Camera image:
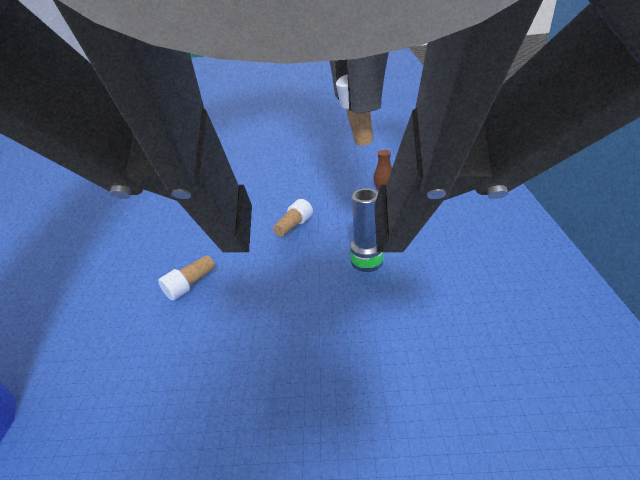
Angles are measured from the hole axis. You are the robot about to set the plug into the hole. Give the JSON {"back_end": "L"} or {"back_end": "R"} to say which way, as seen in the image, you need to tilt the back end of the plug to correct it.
{"back_end": "R"}
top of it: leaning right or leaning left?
left
